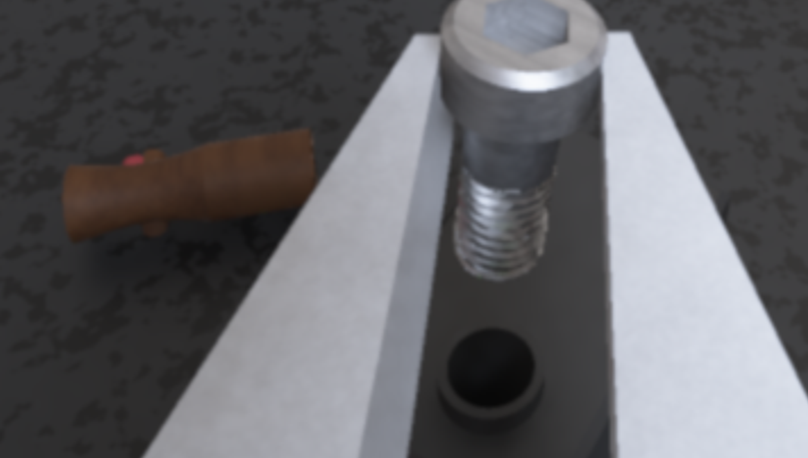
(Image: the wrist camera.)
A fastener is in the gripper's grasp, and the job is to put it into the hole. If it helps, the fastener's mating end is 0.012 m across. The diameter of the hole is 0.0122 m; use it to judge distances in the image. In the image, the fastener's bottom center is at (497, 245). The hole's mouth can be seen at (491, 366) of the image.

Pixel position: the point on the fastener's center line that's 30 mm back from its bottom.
(519, 80)
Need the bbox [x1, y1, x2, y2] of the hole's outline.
[446, 328, 535, 408]
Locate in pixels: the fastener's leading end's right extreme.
(541, 246)
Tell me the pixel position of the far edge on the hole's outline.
(491, 327)
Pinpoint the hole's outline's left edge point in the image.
(446, 368)
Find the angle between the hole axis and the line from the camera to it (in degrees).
33 degrees
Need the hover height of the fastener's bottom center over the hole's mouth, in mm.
18.2 mm
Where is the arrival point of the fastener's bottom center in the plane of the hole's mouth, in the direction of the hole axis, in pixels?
(496, 330)
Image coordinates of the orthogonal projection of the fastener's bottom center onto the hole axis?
(491, 281)
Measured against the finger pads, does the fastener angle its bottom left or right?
Left
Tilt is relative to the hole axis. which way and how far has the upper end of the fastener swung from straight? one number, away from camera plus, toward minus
-2°
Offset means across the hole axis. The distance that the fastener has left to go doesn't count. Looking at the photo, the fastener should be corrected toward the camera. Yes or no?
Yes
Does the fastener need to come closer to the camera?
Yes.
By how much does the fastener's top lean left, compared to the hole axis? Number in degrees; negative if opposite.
-4
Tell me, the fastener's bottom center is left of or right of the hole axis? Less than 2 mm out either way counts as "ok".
ok
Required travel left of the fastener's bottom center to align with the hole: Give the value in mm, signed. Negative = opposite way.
0.8
